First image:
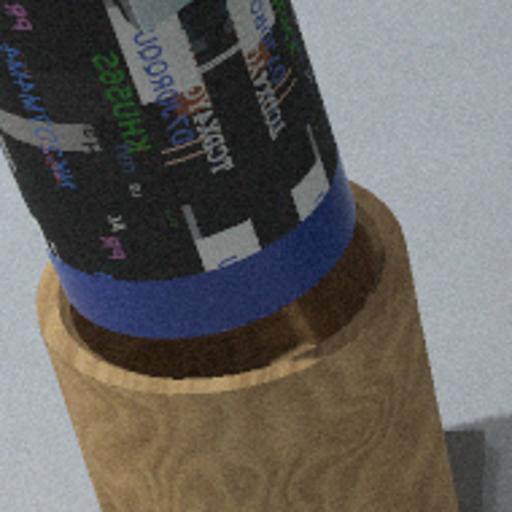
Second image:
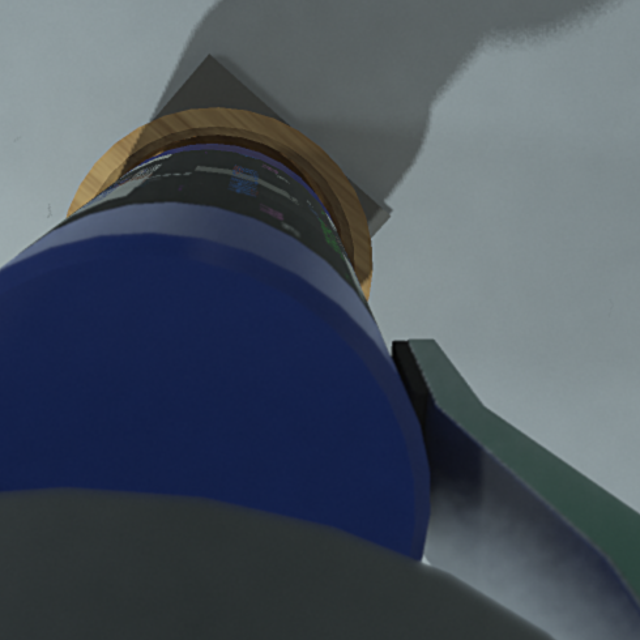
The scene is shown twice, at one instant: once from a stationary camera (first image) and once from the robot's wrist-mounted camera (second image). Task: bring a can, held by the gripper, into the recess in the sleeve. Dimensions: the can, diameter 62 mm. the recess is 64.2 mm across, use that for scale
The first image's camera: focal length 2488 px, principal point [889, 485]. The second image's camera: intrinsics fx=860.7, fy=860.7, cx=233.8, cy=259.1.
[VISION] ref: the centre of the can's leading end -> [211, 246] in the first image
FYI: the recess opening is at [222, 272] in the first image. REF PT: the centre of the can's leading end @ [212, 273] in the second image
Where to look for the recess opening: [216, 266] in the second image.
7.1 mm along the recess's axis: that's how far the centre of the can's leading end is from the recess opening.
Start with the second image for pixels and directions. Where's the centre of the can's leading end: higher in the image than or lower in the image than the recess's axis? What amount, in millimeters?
0.6 mm lower
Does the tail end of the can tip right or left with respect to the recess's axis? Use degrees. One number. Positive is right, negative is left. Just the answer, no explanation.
-2
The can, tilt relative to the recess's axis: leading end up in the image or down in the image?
Up
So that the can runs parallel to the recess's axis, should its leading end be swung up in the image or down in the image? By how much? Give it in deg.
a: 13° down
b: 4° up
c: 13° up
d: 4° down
d
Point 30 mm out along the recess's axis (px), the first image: [192, 157]
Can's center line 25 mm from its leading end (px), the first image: [175, 150]
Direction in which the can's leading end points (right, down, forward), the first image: [0.10, 0.70, 0.71]
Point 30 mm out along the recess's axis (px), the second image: [213, 288]
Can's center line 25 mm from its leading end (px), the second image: [205, 301]
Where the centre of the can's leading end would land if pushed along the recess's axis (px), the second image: [213, 268]
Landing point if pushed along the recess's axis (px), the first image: [218, 272]
